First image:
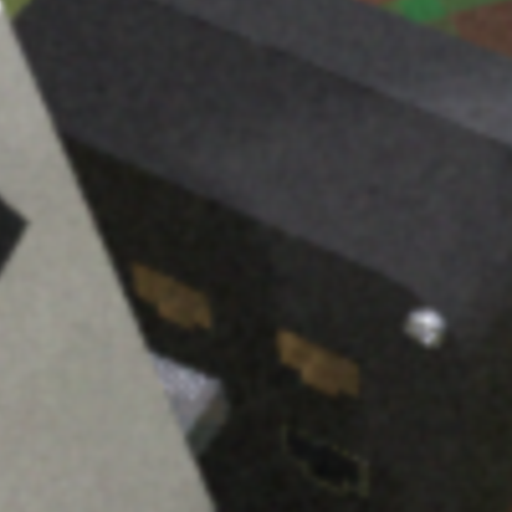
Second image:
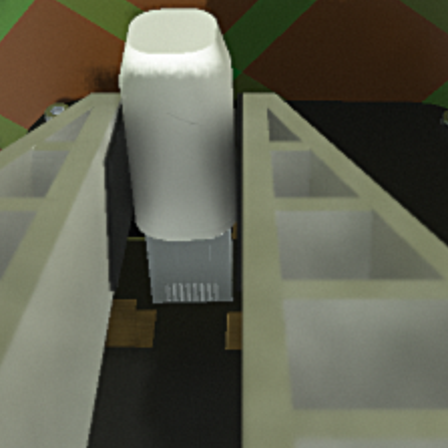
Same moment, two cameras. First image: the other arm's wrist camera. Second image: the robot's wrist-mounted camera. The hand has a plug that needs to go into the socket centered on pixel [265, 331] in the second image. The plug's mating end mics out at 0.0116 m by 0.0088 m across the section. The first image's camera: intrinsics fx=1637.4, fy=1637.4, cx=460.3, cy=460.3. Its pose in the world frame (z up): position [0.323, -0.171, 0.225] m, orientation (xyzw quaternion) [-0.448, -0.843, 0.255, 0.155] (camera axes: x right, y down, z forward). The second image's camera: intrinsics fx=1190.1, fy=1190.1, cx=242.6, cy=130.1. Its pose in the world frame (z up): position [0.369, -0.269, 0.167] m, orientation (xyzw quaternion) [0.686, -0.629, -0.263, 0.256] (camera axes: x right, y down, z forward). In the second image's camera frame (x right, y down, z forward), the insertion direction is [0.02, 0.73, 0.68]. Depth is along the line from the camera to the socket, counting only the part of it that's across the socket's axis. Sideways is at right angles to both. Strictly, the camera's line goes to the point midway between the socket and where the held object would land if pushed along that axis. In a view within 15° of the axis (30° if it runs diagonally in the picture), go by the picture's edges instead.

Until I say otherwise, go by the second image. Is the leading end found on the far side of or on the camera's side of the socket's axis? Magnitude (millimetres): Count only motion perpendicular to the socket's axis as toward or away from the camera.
0.1 mm to the camera's side

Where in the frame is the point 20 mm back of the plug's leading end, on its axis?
[185, 182]

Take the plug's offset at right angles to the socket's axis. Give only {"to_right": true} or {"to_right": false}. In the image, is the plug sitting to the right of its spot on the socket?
{"to_right": false}

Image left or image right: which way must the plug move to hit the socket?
Image right

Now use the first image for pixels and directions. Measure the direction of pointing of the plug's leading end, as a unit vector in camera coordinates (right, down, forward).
[0.46, -0.78, 0.43]

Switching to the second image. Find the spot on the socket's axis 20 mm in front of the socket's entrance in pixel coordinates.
[265, 245]

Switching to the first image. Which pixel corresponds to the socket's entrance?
[171, 295]

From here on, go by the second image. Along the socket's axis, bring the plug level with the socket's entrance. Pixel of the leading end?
[197, 334]

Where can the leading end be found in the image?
[193, 287]

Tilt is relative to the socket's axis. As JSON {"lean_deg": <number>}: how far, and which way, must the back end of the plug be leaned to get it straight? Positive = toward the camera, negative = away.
{"lean_deg": 6}

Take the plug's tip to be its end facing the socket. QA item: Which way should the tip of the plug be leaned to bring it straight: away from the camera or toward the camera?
The tip should be leaned 6° away from the camera.

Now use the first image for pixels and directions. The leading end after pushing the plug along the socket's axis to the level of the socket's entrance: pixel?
[236, 321]

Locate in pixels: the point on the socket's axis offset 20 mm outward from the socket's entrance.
[84, 397]

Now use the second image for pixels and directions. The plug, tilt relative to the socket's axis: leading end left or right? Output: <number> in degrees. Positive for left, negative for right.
-1

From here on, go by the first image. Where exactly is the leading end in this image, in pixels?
[189, 379]

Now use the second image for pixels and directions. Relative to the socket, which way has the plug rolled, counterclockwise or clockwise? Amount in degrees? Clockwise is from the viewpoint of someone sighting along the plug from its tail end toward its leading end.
2 deg counterclockwise
